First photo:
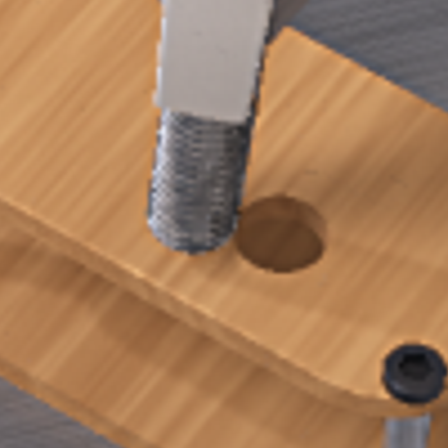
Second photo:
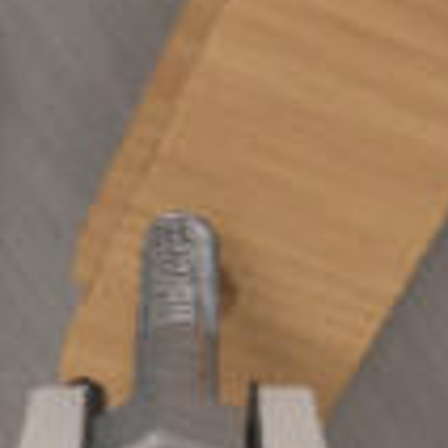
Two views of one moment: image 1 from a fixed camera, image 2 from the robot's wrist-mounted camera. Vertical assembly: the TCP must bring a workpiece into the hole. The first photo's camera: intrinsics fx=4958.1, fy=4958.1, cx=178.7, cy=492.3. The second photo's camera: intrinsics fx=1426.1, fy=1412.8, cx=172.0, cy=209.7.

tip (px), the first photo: [191, 219]
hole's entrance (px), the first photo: [280, 234]
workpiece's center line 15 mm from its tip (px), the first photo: [205, 135]
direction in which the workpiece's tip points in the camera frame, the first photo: [-0.09, 0.53, 0.84]
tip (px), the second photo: [180, 242]
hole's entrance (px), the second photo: [198, 293]
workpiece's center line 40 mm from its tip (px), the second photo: [173, 439]
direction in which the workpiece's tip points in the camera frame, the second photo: [0.02, -0.50, 0.87]
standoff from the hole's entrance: 3.0 mm
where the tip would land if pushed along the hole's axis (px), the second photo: [180, 231]
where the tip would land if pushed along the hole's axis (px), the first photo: [190, 236]
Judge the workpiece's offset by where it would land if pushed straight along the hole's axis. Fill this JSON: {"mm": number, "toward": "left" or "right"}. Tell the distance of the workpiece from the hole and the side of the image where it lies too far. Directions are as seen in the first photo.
{"mm": 9.7, "toward": "left"}
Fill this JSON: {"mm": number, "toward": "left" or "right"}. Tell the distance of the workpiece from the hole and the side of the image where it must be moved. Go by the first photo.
{"mm": 9.7, "toward": "right"}
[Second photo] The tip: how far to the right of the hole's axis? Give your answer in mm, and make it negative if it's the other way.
-2.1
